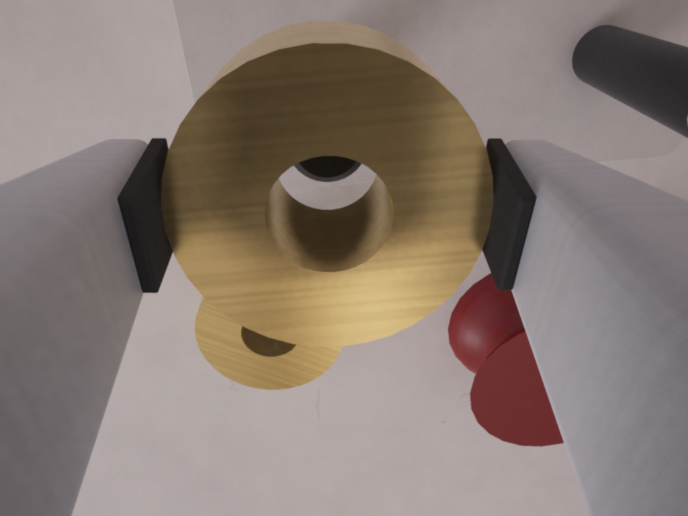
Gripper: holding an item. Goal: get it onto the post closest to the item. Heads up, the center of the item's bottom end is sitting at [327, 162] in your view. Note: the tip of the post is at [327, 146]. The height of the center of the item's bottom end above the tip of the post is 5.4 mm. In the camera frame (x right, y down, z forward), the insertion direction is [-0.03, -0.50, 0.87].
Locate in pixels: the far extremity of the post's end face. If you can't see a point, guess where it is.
[327, 177]

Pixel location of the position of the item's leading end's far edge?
[329, 274]

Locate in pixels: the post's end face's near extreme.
[326, 112]

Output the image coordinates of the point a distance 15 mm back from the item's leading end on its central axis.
[328, 199]

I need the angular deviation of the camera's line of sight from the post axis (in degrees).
18

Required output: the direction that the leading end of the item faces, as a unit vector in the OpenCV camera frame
[-0.04, -0.50, 0.87]

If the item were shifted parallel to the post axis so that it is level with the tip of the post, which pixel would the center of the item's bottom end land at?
[327, 151]

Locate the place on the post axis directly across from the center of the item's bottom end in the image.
[327, 156]

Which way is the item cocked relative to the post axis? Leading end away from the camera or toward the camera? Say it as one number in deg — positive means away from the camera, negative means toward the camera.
0

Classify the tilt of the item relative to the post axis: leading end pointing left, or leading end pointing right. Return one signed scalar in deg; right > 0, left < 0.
-1

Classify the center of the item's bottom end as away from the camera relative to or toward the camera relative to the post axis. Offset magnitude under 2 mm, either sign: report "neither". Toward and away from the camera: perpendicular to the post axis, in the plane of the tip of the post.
neither

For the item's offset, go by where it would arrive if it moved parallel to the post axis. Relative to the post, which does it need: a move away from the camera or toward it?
toward
